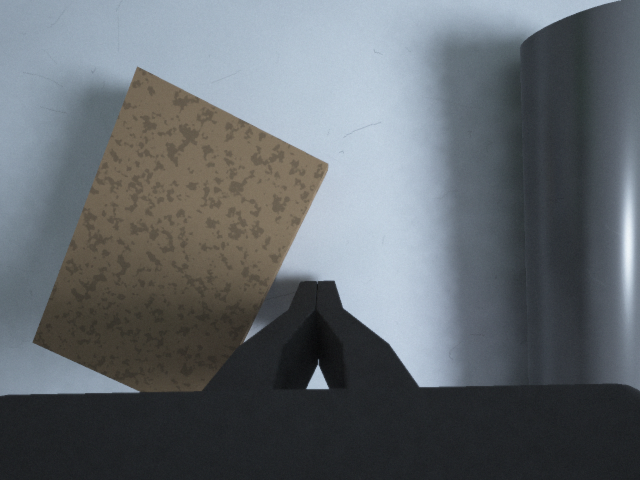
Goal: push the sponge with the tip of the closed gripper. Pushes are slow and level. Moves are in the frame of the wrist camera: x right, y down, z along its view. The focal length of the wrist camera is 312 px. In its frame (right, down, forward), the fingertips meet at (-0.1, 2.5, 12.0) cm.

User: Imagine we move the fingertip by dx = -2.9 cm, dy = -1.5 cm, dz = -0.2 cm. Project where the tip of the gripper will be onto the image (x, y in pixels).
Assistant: (242, 266)

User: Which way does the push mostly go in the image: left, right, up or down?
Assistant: left

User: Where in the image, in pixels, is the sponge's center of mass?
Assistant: (190, 250)

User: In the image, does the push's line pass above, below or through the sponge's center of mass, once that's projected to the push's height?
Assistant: Through it

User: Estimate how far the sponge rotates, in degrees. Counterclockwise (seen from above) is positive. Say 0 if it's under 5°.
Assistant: 0
